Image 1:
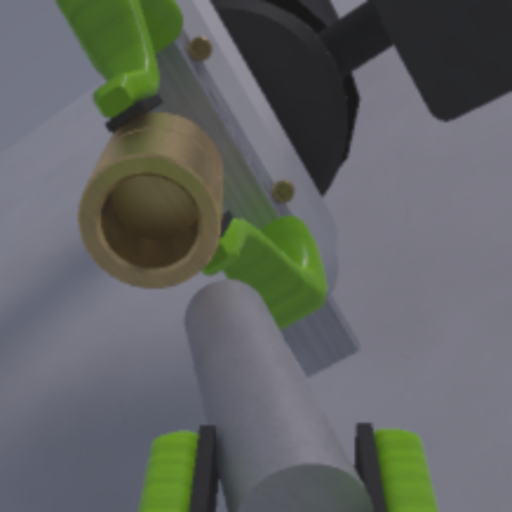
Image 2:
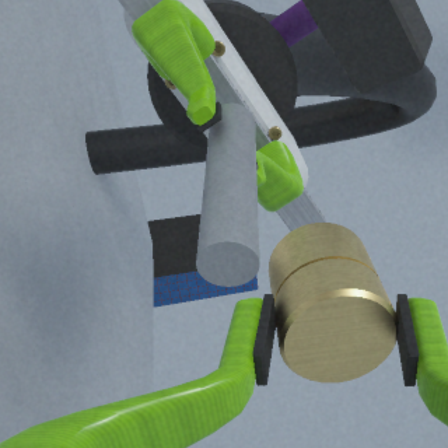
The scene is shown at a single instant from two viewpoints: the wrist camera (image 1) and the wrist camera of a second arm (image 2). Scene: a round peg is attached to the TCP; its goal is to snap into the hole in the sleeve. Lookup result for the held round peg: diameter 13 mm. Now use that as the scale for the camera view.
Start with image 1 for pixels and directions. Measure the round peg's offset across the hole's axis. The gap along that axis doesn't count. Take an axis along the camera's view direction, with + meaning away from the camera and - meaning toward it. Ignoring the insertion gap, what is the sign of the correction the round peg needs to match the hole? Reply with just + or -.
-

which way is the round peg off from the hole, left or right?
right

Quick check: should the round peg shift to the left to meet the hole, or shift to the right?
It should shift to the left.

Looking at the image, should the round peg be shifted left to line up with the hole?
Yes

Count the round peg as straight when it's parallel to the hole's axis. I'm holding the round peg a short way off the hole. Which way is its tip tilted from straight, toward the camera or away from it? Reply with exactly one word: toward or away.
away

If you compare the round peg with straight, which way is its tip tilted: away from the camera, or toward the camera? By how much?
Away from the camera, 10 degrees

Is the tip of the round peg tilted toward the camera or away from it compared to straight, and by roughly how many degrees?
Away from the camera, 10°

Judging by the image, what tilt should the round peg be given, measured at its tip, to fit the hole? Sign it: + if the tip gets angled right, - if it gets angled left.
6°
